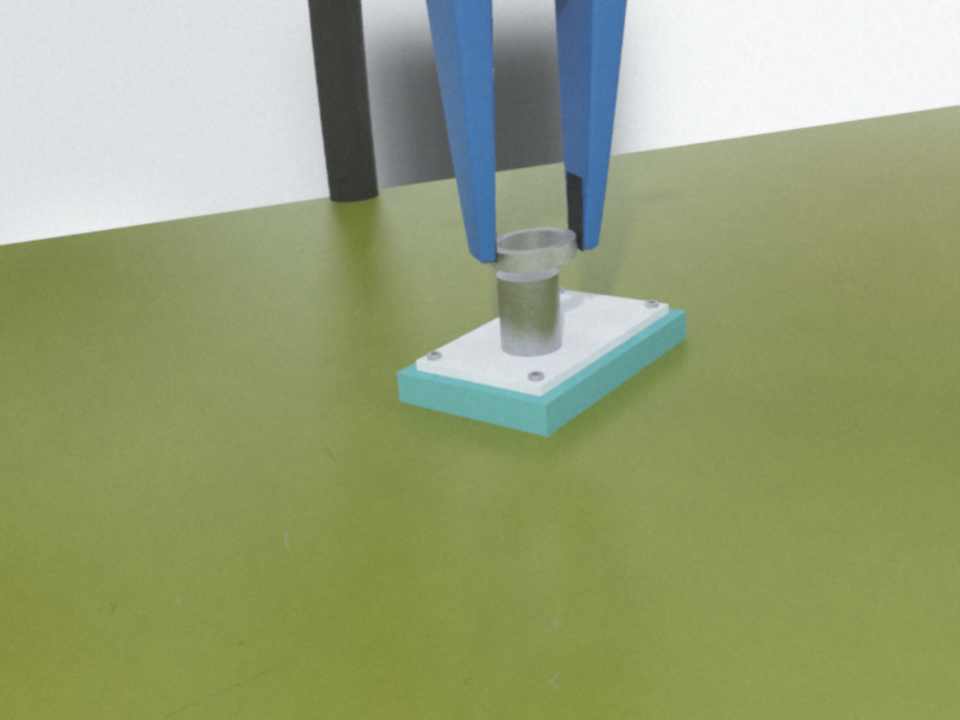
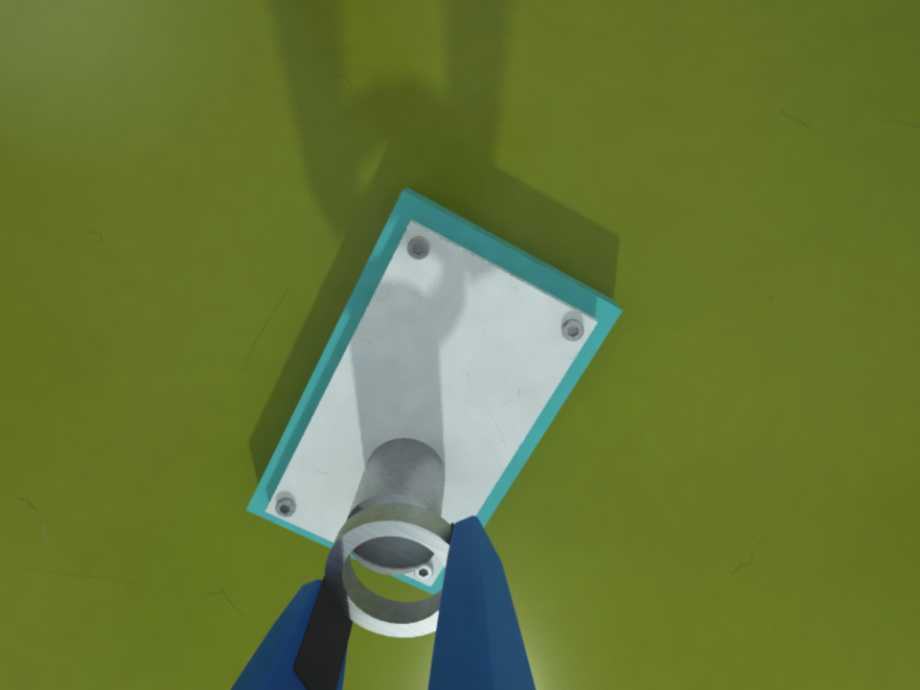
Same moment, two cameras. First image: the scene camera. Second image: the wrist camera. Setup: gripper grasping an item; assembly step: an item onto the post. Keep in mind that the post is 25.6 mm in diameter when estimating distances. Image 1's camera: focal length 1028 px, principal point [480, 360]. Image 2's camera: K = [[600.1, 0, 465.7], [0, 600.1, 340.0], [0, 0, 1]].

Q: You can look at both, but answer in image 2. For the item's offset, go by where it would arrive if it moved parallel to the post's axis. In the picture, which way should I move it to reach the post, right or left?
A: left
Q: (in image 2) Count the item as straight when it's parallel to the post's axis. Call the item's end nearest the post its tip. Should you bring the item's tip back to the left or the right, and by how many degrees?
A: The left, 3°
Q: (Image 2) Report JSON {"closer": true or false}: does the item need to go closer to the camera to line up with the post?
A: {"closer": true}
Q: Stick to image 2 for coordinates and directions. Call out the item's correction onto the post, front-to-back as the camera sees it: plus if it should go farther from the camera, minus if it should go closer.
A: -2.0 mm
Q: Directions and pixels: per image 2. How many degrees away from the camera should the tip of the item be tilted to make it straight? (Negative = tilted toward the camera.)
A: 3°
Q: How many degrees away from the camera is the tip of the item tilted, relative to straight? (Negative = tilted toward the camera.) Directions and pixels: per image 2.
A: -3°
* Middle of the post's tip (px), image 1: [527, 272]
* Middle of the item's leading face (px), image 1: [533, 258]
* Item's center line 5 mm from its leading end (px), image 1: [532, 246]
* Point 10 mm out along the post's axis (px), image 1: [525, 249]
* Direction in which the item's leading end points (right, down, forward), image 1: [0.14, 0.91, 0.38]
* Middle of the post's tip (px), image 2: [391, 535]
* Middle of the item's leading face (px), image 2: [401, 560]
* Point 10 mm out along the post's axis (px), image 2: [386, 559]
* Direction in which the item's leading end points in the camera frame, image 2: [0.08, -0.33, 0.94]
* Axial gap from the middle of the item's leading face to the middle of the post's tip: 6.8 mm
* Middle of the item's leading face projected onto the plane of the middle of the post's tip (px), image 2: [404, 544]
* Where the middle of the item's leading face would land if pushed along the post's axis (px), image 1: [534, 274]
